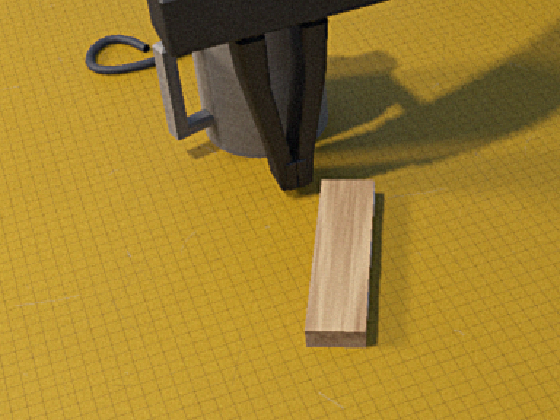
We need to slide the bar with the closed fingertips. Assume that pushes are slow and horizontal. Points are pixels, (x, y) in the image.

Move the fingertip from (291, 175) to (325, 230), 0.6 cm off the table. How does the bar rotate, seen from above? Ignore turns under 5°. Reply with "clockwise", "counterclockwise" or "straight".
clockwise
